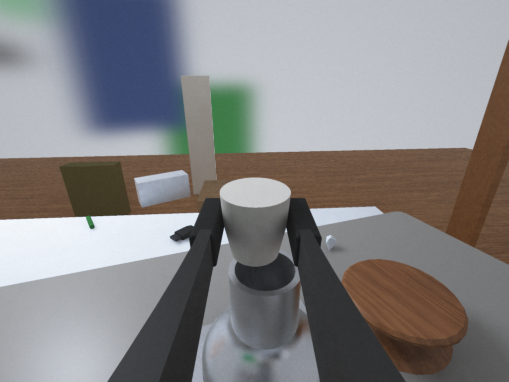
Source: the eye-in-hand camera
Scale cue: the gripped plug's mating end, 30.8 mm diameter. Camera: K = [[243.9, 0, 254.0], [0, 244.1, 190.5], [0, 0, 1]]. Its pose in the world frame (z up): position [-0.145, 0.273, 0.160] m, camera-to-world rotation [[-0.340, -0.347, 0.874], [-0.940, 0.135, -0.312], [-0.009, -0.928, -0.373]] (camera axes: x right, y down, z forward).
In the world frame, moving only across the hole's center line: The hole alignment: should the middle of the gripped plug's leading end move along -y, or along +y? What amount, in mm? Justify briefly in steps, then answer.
Move right ≈ 5.0 mm, along [-0.36, -0.93, 0.00]
Move to the far side ≈ -2.5 mm, along [0.93, -0.36, 0.00]
y: 5.0 × -0.93 + -2.5 × -0.36 = -3.8 mm
Answer: -y, 3.8 mm
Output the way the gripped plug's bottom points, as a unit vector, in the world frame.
[0.05, -0.01, -1.00]
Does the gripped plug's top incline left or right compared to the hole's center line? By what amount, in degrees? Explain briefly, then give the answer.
Bottom at (255, 250)
30 mm back along its center line: (255, 198)
If it were straight, that would be at (254, 197)
The difference has a component of 0.7 px right
At about 2.12 px/mm, that's 0.7 / 2.12 = 0.3 mm
Its top leans asin(0.3 / 30) = 1° that way, so its bottom points left
Answer: right, 1°
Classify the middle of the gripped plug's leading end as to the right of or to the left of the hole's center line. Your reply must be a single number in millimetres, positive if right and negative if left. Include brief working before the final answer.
Bottom at (255, 250), hole at (264, 268)
Gap along the axis ≈ 9.4 mm
Pushed straight in, it lands at (255, 265)
Its miss has a component of 9.5 px left
Scale that way ≈ 1.89 px/mm
Offset = 9.5 / 1.89 = 5.0 mm
Answer: -5.0
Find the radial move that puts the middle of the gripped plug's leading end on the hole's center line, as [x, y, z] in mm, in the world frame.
[-4.2, -3.8, 0.0]
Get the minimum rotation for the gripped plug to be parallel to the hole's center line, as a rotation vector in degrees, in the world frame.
[1, 3, 0]
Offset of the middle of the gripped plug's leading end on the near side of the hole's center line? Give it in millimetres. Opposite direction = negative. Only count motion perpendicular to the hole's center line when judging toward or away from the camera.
-2.5
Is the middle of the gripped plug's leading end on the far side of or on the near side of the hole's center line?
far side
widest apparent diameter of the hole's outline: 61 px
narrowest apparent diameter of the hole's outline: 41 px
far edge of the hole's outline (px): (264, 250)
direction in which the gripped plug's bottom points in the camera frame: [0.00, 0.91, 0.42]
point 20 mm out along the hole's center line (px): (265, 235)
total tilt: 3°
